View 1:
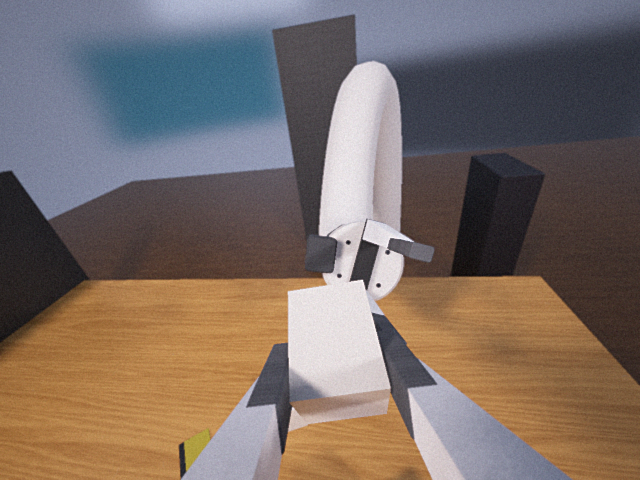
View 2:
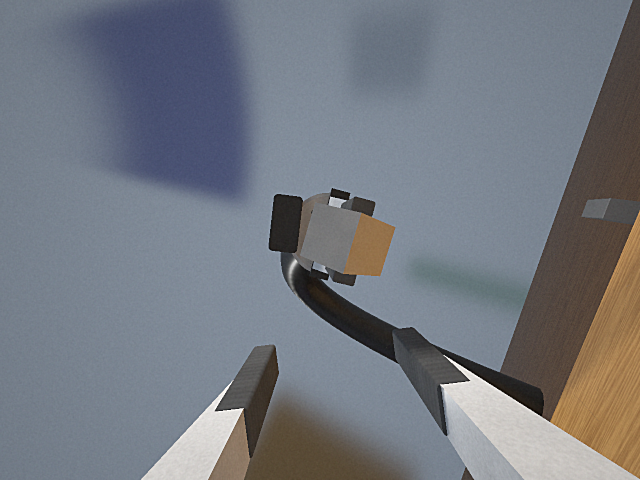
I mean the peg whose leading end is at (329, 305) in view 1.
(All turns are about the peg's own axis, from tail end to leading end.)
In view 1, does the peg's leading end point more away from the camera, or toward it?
Away
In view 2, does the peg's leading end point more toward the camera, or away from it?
Toward
